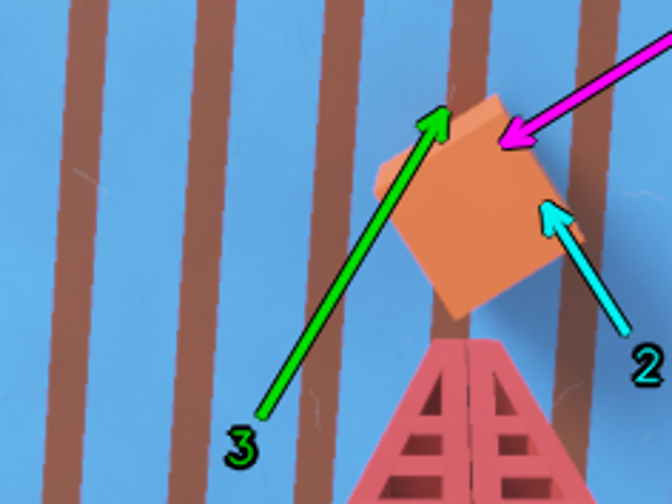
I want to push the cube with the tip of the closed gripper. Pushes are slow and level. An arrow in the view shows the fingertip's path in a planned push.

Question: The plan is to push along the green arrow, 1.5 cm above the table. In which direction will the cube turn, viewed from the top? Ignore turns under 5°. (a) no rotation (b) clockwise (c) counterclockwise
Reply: b
